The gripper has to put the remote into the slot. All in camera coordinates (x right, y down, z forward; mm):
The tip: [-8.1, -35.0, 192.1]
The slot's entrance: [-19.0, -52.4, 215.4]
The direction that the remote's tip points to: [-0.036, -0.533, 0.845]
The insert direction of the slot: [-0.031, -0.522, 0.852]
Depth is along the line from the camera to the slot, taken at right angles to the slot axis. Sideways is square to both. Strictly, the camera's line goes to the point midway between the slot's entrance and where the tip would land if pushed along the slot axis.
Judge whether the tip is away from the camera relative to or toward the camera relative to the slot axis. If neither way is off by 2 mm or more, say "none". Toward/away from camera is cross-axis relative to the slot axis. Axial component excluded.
none

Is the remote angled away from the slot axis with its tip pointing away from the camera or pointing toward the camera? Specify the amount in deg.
Toward, 0.7°

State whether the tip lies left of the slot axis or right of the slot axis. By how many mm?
Right, 10 mm
